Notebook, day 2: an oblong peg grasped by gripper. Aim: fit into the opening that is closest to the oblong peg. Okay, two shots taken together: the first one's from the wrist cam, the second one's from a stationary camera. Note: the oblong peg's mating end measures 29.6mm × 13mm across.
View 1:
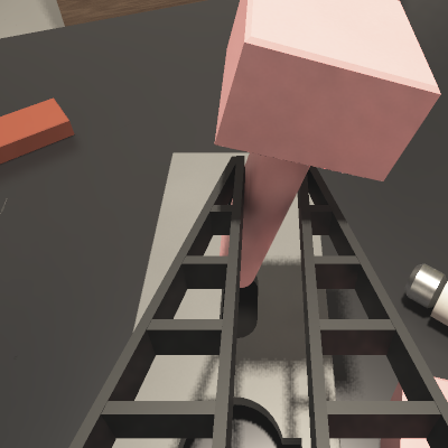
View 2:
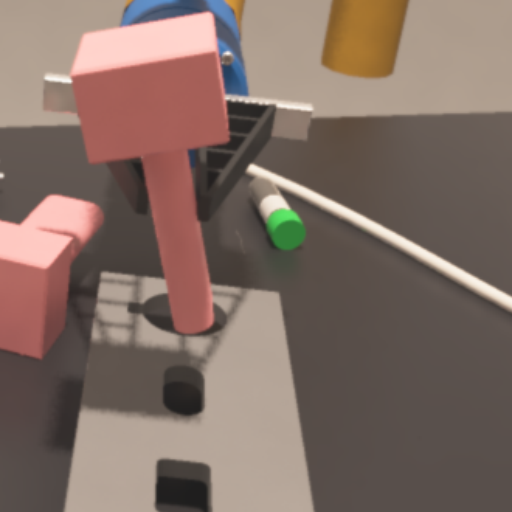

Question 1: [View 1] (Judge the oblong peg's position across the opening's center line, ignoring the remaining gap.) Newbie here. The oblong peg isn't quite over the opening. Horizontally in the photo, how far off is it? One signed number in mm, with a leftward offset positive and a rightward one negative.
-1.1 mm

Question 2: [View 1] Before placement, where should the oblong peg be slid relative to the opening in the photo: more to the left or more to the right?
It should be slid more to the left.

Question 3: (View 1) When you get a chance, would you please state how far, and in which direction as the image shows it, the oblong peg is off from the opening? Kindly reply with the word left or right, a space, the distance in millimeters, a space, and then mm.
right 1.1 mm

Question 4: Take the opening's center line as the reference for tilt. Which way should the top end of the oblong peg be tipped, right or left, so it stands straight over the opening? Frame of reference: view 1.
It should be tipped left.

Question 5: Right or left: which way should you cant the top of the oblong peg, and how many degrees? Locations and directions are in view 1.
Left, 17 degrees

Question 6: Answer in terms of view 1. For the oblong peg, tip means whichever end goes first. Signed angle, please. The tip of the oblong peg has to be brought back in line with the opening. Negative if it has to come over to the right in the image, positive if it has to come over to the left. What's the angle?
-17°

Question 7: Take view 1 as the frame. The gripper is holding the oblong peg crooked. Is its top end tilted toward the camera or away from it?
toward

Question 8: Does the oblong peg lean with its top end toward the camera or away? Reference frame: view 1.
toward

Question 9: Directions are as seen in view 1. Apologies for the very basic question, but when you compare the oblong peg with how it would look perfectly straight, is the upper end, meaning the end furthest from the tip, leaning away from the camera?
No
